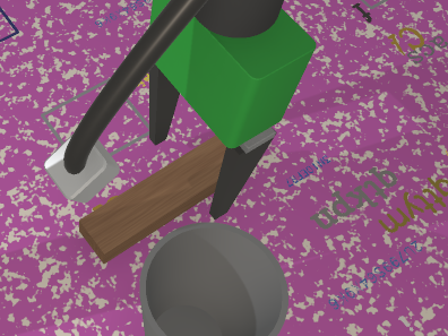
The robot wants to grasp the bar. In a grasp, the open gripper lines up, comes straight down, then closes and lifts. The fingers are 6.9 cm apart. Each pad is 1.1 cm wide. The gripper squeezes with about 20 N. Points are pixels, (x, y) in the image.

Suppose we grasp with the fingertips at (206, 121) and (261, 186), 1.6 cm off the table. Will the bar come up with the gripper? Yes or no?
Yes
